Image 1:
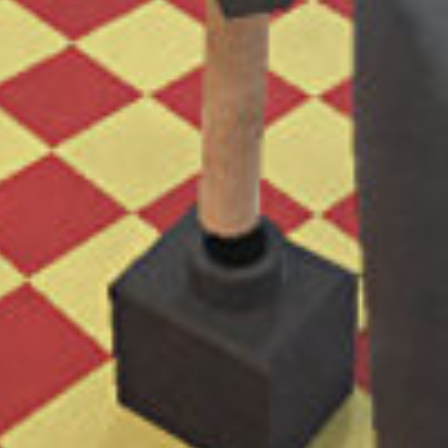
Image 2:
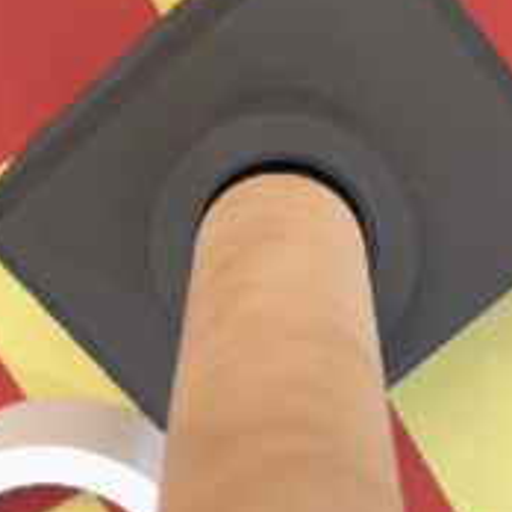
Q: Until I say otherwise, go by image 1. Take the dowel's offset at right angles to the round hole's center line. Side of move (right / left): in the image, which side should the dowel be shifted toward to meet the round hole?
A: Right
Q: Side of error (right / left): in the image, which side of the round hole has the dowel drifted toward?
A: Left
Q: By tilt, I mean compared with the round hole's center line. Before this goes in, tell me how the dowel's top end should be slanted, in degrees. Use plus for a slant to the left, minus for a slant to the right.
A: +2°
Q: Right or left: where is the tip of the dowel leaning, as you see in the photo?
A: left
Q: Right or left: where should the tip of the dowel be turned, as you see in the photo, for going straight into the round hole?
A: right
